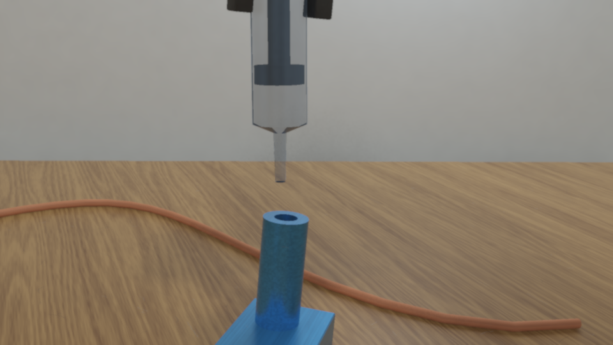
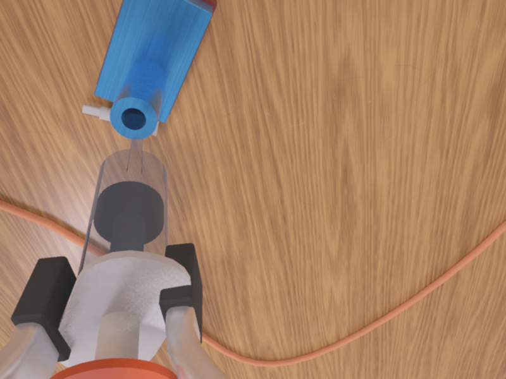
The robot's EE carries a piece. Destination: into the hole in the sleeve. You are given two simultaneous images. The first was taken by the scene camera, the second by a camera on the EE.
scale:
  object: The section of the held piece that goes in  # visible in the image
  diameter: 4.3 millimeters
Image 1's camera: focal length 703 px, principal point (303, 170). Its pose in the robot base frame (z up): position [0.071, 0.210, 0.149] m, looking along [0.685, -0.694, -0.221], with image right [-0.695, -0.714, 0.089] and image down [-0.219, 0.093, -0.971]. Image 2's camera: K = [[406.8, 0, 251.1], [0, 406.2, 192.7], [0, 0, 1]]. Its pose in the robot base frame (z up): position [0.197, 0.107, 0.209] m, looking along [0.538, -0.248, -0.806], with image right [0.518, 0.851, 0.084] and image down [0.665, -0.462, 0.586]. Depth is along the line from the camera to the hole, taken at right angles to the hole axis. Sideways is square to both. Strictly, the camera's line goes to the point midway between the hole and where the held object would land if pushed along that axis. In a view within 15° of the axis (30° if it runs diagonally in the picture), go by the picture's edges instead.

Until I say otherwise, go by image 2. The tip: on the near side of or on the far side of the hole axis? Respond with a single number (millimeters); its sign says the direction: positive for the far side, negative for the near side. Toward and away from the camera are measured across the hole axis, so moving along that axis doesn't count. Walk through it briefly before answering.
Image 2: tip at (137, 140), hole at (133, 119)
Image 1: tip at (280, 181), hole at (286, 217)
Let g be the gap along the axis, d the offset away from image 2's camera, and s the offset to the right in image 2
s ≈ 3.0 mm
In image 2 it looks 5.9 mm out along the axis: 0.46 g + 0.89 d - 0.02 s = 5.9
In image 1 it looks 11.7 mm out along the axis: 0.96 g + 0.28 d + 0.06 s = 11.7
Solving: g = 11.8 mm, d = 0.6 mm
Answer: 0.6

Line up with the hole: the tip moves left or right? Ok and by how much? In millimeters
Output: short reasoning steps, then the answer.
Tip at (137, 140), hole at (133, 119)
Gap along the axis ≈ 11.9 mm
Pushed straight in, it lands at (142, 123)
Its miss has a component of 9.5 px right
Scale that way ≈ 3.12 px/mm
Offset = 9.5 / 3.12 = 3.0 mm
Answer: Left, 3.0 mm

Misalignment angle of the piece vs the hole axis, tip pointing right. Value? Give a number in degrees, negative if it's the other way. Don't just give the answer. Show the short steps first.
Tip at (137, 140)
50 mm back along its center line: (126, 257)
If it were straight, that would be at (104, 252)
The difference has a component of 22.8 px right
At about 4.77 px/mm, that's 22.8 / 4.77 = 4.8 mm
Its tail end leans asin(4.8 / 50) = 6° that way, so its tip points left
Answer: -6
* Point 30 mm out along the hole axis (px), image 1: (293, 129)
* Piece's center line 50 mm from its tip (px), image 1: (278, 29)
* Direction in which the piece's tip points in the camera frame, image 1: [0.00, 0.98, 0.20]
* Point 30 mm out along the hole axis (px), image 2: (117, 166)
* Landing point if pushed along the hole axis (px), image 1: (277, 215)

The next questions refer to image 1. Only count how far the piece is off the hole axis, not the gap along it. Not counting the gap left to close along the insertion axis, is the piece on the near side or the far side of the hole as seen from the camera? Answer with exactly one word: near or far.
far

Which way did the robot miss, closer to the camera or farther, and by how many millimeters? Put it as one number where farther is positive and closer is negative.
+1.0 mm
